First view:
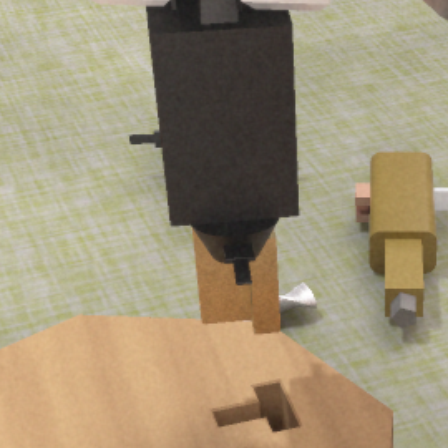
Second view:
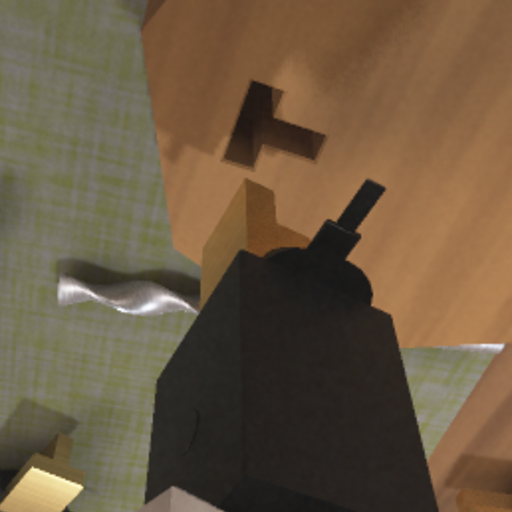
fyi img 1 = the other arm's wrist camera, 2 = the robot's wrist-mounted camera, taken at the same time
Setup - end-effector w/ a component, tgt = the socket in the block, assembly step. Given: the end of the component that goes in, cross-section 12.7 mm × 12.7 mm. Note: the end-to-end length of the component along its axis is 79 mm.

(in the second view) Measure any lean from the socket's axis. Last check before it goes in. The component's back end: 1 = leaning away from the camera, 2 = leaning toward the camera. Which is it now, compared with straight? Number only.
2
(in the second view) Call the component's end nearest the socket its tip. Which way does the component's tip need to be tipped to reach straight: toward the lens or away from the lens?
Toward the lens, by 2°.
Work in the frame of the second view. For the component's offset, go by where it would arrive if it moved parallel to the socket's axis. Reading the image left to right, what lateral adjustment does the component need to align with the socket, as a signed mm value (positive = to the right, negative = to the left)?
+2.8 mm
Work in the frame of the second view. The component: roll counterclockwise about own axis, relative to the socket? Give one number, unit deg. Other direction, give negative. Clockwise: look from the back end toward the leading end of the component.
-9
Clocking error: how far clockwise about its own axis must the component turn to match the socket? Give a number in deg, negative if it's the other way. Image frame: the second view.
-9
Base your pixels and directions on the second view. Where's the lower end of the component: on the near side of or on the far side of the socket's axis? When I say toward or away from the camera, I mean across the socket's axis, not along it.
far side
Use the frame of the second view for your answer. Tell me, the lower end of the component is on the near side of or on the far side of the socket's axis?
far side
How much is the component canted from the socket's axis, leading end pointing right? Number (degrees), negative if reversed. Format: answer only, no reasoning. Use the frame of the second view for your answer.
-1
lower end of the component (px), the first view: (238, 314)
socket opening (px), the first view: (252, 410)
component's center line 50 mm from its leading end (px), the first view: (217, 31)
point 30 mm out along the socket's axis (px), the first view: (240, 261)
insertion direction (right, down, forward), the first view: [-0.01, 0.76, 0.64]
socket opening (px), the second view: (279, 135)
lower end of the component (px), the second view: (264, 230)
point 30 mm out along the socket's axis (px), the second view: (287, 257)
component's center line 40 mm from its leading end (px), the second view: (276, 447)
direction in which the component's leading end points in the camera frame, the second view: [-0.04, -0.67, 0.74]
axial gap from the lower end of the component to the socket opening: 15.6 mm
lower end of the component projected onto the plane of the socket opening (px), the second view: (262, 171)
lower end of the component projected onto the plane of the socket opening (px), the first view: (245, 387)
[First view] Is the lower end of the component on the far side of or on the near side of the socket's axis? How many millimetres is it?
far side, 6.4 mm
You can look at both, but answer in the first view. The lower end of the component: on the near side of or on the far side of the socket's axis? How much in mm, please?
far side, 6.4 mm
